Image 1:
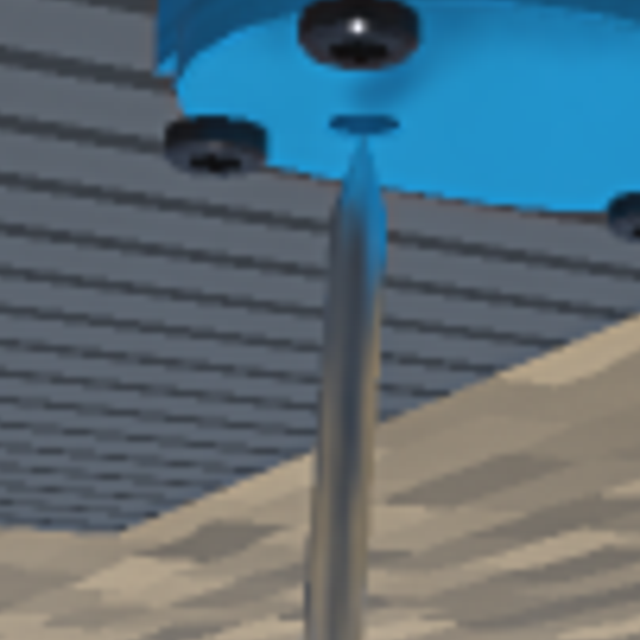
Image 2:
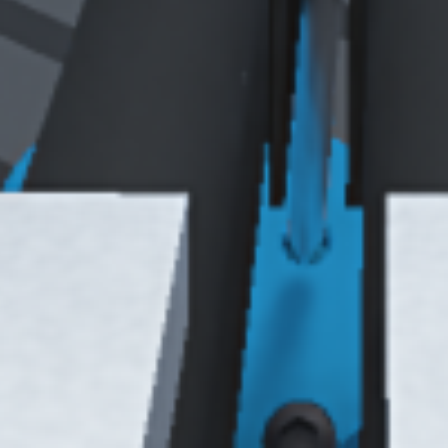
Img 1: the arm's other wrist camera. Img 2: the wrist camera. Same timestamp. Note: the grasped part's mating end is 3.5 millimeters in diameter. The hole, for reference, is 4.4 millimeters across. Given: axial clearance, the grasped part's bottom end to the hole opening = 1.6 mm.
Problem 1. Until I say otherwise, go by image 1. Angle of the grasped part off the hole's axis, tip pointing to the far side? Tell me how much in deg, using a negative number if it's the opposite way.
-2
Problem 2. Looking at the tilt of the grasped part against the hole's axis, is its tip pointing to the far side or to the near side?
Near side
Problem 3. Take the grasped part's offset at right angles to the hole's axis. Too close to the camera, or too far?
Too close.
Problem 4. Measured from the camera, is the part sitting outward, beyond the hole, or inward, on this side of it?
Inward
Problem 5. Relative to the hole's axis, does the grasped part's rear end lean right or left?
Left
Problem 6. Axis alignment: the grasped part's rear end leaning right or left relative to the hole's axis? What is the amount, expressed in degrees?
3 deg left
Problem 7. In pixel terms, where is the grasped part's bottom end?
[364, 136]
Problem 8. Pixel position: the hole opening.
[364, 127]
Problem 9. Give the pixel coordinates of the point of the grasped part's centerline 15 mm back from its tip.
[348, 384]
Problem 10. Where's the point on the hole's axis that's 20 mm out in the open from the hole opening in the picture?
[358, 451]
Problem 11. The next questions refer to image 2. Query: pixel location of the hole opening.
[306, 240]
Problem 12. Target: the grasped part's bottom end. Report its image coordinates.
[304, 262]
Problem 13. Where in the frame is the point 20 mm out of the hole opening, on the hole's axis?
[303, 118]
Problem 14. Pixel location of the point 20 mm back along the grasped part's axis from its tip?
[312, 133]
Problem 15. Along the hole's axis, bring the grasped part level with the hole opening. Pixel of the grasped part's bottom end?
[304, 271]
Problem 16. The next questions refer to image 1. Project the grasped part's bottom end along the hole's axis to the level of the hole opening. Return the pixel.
[364, 111]
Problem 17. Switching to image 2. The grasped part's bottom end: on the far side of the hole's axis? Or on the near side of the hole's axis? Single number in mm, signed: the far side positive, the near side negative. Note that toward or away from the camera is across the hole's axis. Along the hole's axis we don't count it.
-3
